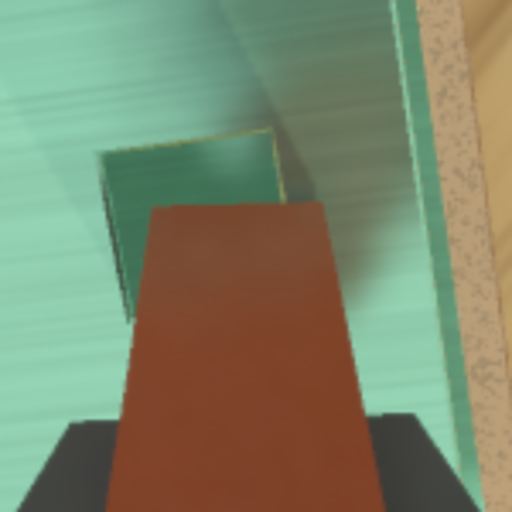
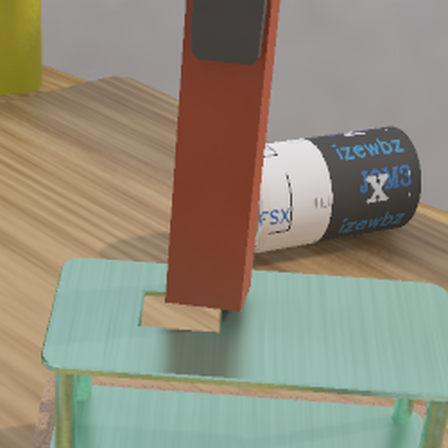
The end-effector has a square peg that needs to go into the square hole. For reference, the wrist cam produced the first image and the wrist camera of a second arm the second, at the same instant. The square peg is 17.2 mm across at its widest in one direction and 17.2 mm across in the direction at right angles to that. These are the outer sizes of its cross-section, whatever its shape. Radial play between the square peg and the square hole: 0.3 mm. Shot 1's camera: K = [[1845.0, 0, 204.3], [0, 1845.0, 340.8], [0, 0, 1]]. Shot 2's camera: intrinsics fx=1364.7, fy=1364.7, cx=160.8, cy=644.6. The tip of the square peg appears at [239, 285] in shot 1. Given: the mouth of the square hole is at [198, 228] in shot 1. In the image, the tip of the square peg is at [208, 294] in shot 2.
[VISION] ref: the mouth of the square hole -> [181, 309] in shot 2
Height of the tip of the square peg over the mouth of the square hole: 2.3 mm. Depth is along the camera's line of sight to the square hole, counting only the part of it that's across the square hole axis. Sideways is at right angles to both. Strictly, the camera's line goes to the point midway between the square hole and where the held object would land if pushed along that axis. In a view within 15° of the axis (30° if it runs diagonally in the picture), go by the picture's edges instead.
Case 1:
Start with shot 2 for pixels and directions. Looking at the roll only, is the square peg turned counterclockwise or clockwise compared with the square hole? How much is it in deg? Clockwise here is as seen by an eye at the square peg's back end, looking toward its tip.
Clockwise, 8°

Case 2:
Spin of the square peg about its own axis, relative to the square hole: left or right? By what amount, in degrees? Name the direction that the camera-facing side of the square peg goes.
Left, 8°

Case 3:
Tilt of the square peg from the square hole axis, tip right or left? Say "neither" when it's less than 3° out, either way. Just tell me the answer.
neither

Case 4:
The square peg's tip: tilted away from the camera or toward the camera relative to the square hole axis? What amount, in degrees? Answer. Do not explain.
Toward, 8°

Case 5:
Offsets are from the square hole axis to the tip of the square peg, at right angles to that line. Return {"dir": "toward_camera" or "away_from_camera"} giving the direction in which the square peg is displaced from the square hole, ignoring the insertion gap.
{"dir": "away_from_camera"}
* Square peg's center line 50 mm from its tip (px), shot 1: [243, 474]
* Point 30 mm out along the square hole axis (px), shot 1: [148, 321]
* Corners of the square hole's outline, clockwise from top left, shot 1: [99, 156], [269, 132], [296, 299], [130, 319]
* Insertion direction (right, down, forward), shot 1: [0.14, -0.33, 0.93]
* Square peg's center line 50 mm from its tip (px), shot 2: [228, 63]
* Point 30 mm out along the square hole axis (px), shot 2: [190, 182]
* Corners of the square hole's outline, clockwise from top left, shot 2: [145, 288], [220, 294], [219, 331], [140, 325]
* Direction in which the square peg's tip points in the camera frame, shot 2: [-0.07, 0.83, 0.56]
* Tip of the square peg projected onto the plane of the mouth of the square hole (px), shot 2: [207, 304]
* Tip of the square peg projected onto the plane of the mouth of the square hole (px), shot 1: [242, 278]
